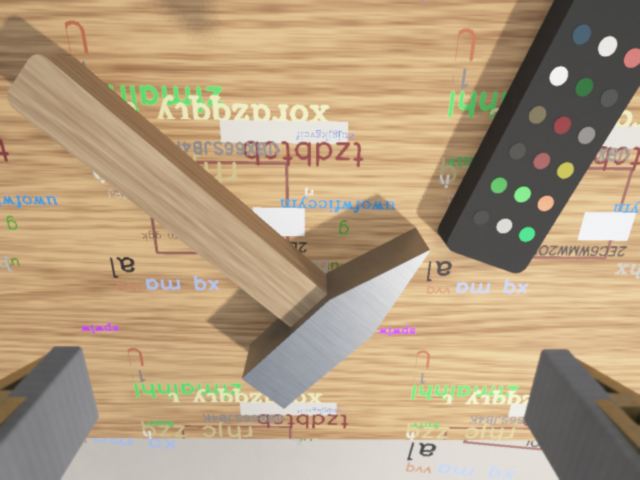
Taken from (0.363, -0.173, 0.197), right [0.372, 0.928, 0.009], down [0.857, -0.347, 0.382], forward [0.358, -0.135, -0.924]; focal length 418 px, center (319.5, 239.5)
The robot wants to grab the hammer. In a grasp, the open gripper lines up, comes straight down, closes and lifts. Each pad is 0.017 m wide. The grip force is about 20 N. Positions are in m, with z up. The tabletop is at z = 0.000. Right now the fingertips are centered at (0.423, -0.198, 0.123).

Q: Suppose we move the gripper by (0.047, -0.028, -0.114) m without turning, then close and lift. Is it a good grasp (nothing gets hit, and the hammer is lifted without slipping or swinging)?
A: Yes.

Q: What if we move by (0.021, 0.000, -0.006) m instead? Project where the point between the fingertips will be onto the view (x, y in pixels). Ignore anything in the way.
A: (344, 428)

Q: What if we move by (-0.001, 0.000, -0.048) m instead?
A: (313, 278)
